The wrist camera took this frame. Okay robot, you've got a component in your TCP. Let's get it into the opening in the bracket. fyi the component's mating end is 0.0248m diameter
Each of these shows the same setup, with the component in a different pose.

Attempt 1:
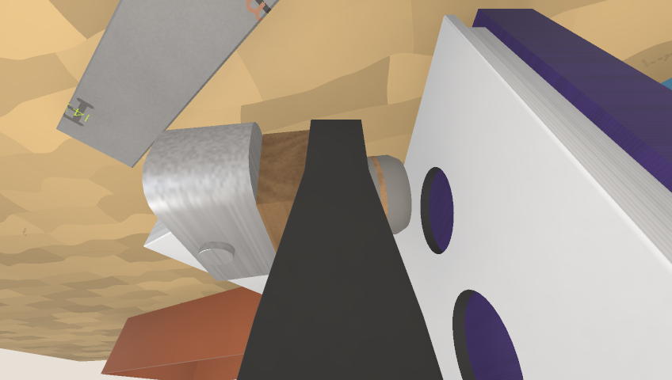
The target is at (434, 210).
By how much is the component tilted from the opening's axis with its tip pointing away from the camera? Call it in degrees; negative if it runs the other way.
3
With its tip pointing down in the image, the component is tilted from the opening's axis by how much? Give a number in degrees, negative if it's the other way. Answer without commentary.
-6
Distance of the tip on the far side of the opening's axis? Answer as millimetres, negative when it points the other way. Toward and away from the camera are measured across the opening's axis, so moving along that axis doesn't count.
4.5
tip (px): (398, 193)
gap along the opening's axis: 9.4 mm

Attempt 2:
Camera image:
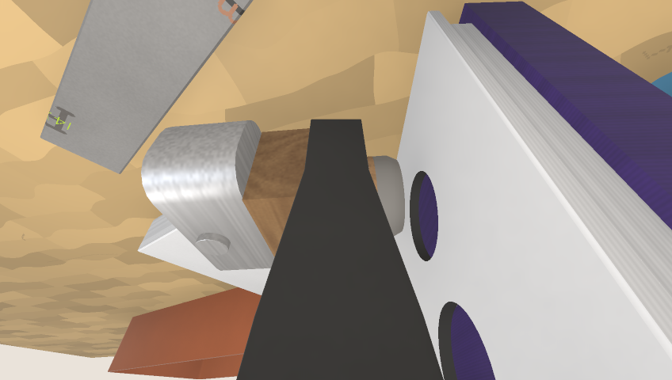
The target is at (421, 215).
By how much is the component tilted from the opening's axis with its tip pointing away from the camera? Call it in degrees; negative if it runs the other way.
-3
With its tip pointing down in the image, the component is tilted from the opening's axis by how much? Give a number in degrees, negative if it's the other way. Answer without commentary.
-2
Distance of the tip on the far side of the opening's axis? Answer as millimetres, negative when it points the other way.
4.2
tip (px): (397, 195)
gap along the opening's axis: 5.8 mm

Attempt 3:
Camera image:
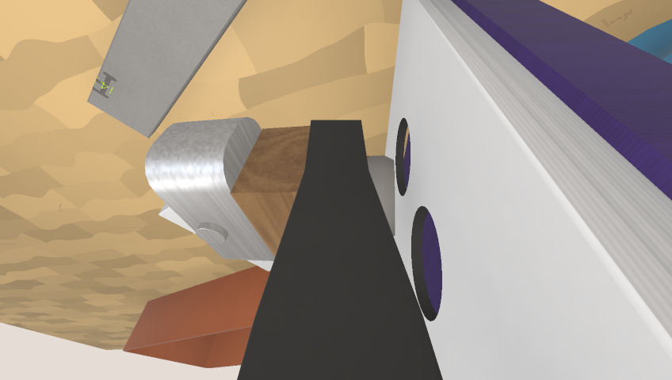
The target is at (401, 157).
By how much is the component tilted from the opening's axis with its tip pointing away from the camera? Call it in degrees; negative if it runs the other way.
-8
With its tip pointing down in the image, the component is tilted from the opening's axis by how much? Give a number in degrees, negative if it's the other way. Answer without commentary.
-1
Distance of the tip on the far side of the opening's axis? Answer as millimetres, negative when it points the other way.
-10.8
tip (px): (394, 197)
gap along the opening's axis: 4.2 mm

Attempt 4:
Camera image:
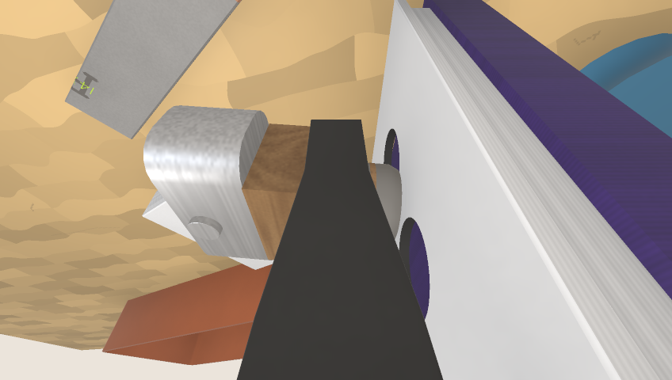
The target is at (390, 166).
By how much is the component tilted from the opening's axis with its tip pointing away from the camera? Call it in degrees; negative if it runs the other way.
-2
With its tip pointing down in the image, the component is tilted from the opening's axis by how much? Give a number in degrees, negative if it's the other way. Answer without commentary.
4
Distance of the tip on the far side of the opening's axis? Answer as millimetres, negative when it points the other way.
-10.2
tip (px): (393, 205)
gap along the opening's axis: 1.1 mm

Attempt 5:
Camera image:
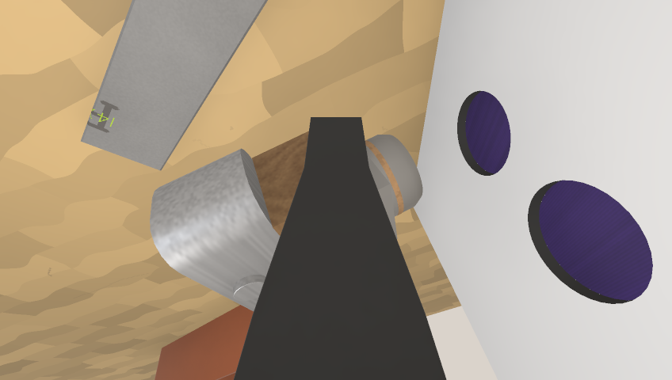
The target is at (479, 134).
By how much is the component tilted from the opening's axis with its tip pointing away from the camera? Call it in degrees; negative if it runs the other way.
3
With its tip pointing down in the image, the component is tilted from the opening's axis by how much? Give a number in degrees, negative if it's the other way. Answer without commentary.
-14
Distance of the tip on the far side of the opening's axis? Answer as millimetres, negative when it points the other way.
2.5
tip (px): (401, 167)
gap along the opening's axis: 24.8 mm

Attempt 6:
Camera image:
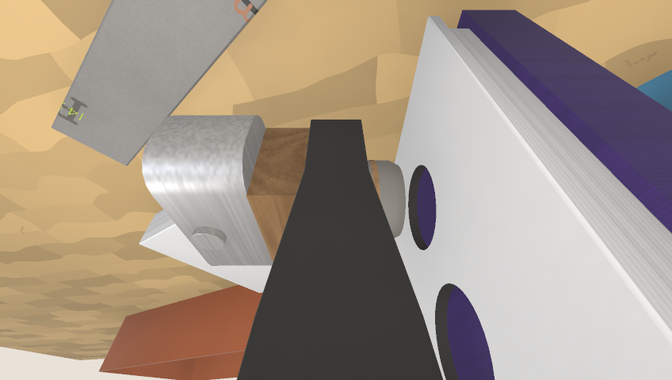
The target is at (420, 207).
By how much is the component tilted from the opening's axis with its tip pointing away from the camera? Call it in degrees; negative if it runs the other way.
0
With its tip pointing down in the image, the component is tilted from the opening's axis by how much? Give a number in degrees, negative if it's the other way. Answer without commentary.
0
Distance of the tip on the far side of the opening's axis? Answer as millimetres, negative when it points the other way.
1.8
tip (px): (396, 200)
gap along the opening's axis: 6.8 mm

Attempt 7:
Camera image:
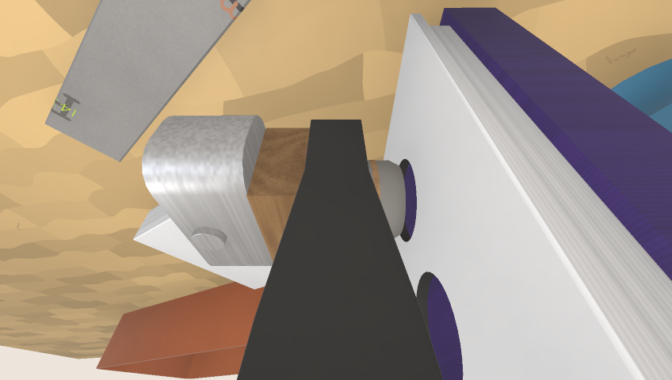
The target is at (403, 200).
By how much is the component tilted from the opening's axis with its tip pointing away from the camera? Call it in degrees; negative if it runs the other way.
0
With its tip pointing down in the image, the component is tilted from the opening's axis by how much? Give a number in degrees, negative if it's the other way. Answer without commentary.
0
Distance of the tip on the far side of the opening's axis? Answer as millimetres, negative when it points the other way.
0.0
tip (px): (396, 200)
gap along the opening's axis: 2.4 mm
